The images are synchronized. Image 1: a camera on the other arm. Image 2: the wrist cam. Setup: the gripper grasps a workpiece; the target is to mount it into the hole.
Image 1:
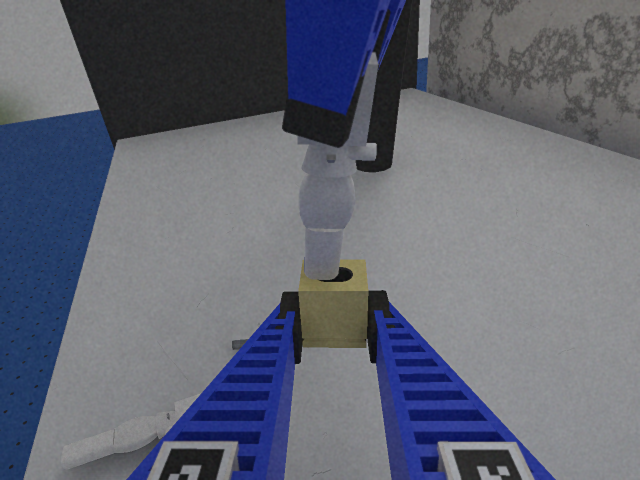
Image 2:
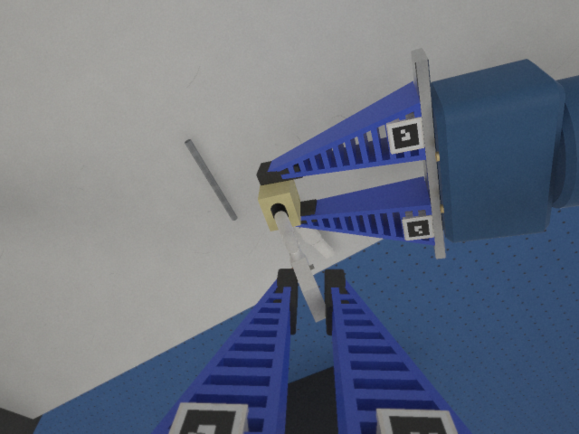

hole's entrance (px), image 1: [333, 274]
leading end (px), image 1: [321, 271]
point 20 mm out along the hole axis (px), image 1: [332, 228]
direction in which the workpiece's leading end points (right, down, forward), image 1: [-0.04, 0.69, 0.72]
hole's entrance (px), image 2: [279, 212]
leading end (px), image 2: [282, 219]
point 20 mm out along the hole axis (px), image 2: [278, 233]
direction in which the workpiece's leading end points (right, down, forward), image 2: [-0.20, -0.44, 0.87]
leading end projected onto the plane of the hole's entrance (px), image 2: [282, 218]
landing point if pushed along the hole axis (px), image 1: [321, 274]
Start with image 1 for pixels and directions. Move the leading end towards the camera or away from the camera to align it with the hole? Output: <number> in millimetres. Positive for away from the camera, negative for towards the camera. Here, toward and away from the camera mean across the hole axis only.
0
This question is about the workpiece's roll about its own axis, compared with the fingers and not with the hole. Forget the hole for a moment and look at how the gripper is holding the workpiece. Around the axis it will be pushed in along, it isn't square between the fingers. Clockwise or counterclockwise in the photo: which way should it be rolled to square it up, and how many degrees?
clockwise, 18 degrees
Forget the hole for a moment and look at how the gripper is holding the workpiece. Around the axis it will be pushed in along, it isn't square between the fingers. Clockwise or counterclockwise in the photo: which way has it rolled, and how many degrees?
counterclockwise, 18 degrees
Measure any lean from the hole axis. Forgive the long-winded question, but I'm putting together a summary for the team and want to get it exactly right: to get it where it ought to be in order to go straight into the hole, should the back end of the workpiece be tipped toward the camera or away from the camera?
Away
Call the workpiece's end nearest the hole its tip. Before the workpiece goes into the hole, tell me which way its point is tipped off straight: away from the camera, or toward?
Away
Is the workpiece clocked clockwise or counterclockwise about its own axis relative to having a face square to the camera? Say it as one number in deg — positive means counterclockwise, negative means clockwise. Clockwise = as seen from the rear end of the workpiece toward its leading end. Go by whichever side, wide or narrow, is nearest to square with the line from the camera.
4
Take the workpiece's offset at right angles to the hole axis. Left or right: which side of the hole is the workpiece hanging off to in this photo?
left
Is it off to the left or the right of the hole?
left
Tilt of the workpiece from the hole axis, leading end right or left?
left
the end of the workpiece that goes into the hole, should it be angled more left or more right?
right
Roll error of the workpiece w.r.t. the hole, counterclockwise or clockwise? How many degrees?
3° counterclockwise
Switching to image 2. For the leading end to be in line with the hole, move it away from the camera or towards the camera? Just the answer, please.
towards
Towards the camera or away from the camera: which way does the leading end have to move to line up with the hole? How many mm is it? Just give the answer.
4 mm towards
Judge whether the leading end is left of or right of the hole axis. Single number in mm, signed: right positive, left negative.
2
